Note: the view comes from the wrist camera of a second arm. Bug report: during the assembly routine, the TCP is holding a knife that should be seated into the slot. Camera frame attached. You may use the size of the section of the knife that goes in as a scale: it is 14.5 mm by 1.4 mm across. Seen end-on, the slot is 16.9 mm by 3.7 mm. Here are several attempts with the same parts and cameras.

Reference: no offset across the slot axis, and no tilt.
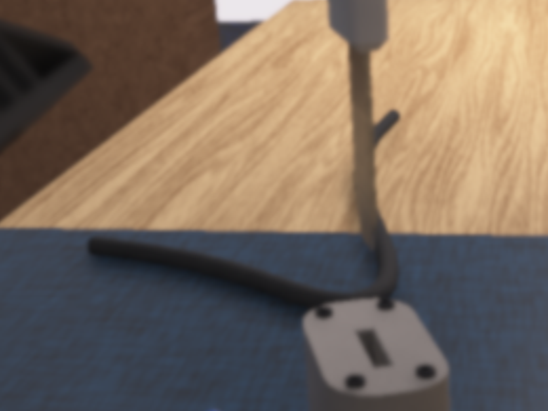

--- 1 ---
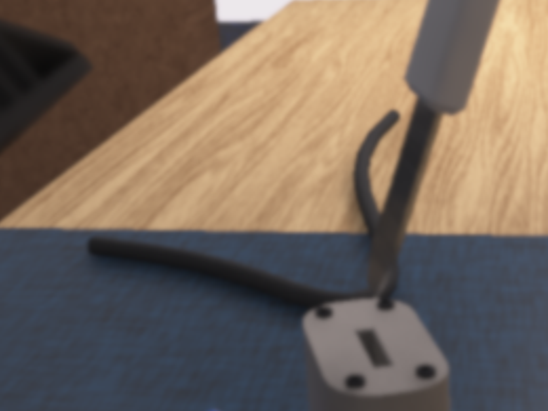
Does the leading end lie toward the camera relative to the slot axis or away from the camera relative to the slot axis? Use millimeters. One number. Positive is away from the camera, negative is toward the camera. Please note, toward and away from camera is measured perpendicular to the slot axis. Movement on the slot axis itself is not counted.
+3
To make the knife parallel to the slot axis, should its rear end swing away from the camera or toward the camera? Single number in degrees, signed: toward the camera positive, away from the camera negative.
+3.6
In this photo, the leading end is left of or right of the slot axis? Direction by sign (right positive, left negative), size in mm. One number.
0

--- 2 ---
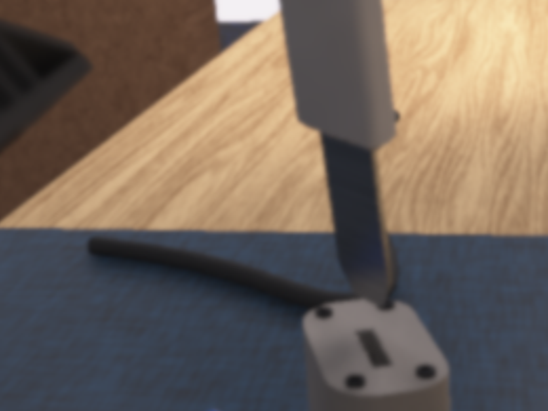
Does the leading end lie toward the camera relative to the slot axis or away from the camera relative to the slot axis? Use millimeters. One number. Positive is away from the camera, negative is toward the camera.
+11
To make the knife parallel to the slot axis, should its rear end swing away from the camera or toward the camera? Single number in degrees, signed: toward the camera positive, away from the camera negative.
-13.4
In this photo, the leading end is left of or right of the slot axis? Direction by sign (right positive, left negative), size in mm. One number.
0

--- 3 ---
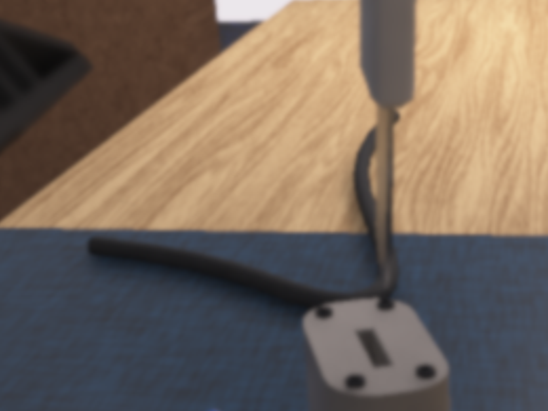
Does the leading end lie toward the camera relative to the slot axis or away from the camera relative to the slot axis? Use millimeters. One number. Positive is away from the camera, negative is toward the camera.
0
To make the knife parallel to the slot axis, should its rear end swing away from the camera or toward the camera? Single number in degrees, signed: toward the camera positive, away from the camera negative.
-8.7
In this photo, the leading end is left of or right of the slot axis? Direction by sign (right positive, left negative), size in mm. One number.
+3

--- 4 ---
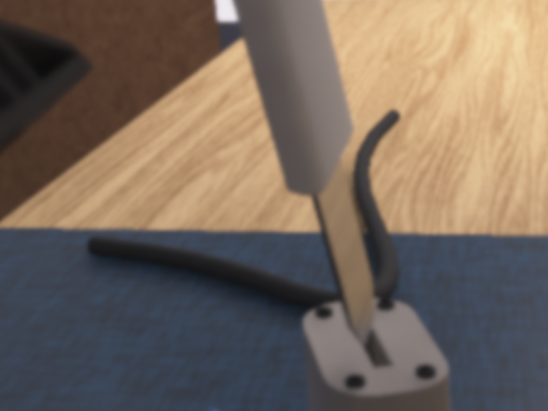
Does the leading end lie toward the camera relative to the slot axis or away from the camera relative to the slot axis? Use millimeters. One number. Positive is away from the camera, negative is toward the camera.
-3
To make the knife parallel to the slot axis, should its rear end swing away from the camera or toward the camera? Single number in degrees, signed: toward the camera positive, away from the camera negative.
-15.3
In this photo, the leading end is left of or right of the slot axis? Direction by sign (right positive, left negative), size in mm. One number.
-1

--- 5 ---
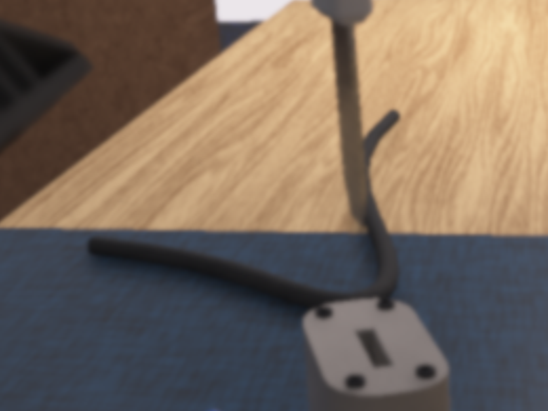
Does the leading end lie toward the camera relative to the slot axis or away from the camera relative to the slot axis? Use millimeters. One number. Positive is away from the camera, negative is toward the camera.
+2
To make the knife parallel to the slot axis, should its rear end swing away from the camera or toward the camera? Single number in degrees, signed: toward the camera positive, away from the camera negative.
+2.0
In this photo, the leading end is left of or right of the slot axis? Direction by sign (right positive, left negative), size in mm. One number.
-2
